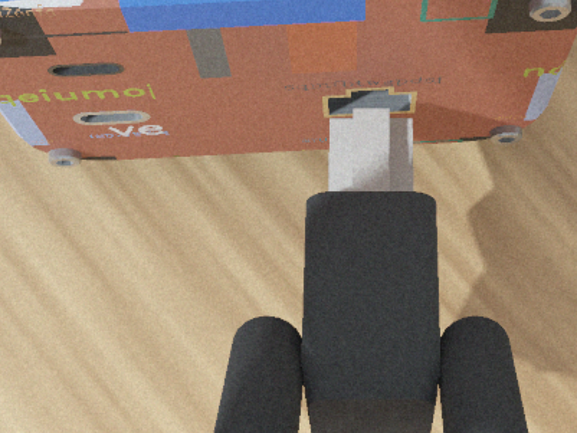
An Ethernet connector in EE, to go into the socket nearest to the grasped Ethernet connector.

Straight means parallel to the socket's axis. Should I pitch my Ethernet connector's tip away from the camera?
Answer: No.

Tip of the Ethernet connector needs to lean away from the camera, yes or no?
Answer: No

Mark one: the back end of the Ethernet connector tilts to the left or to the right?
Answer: left

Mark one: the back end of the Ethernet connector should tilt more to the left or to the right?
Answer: right

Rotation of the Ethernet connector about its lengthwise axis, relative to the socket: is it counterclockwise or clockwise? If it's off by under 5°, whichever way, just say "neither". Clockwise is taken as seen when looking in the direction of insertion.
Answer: neither

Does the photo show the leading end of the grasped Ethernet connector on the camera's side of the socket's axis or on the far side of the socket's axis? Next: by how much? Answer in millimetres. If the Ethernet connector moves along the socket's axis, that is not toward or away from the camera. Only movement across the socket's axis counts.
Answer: 0 mm

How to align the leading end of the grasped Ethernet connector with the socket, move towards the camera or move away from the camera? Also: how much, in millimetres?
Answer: 0 mm

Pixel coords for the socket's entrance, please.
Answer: [369, 104]

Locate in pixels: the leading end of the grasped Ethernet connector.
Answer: [371, 131]

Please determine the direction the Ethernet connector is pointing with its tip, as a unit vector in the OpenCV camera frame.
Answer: [0.00, -0.88, 0.47]

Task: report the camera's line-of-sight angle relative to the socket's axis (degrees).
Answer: 69

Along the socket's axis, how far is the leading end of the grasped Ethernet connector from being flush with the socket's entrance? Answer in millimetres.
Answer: 4 mm

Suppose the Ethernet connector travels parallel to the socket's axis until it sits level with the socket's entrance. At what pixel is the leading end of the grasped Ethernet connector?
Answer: [369, 104]
